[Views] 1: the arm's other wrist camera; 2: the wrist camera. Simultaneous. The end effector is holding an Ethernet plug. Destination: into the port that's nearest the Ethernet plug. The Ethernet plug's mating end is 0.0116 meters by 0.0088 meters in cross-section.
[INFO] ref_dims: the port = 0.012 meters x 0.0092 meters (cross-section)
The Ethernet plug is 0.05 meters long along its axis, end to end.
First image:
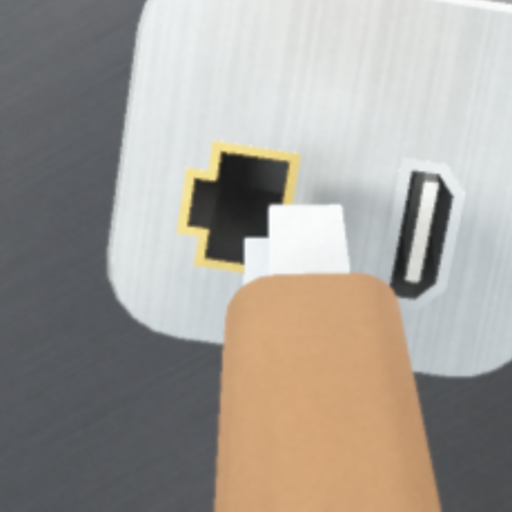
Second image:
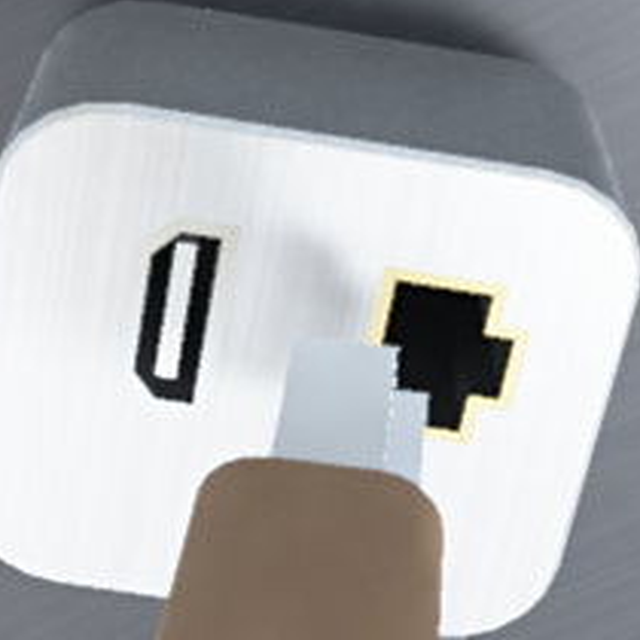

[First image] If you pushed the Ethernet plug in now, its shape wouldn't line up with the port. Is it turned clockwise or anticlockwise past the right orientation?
It's turned anticlockwise past it.
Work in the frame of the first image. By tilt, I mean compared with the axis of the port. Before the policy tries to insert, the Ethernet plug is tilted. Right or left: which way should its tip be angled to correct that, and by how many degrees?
Right, 6 degrees
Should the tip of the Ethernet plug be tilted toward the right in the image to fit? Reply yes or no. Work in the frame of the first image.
yes
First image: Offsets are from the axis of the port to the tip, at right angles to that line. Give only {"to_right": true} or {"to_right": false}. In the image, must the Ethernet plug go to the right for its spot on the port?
{"to_right": false}
